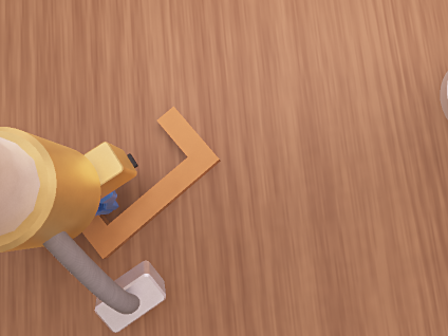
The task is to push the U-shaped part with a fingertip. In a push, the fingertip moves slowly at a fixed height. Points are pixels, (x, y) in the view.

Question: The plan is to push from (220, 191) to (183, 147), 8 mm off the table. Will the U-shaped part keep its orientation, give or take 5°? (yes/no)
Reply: no
